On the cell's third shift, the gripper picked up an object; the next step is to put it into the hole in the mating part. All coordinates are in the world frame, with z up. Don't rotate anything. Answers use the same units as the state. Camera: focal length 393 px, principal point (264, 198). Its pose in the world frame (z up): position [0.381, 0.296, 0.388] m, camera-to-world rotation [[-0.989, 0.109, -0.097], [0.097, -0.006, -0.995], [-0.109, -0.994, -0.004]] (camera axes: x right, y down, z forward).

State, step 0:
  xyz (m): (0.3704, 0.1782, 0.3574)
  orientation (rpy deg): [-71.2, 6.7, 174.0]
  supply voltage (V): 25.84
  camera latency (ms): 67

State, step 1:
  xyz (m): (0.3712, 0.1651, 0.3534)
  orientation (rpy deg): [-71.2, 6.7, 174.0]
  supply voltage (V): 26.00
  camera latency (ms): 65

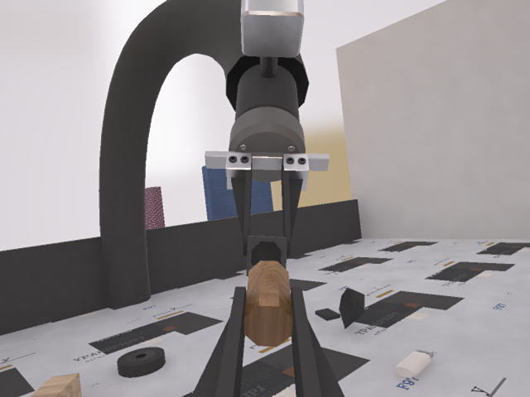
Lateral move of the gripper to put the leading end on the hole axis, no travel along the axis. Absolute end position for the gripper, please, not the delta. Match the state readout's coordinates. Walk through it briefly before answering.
Now at (0.3712, 0.1651, 0.3534)
Move by (-0.0003, -0.0003, 0.0037)
x: 0.3712 - 0.0003 = 0.3709
y: 0.1651 - 0.0003 = 0.1648
z: 0.3534 + 0.0037 = 0.3571
Answer: (0.3709, 0.1648, 0.3571)
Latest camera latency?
65 ms
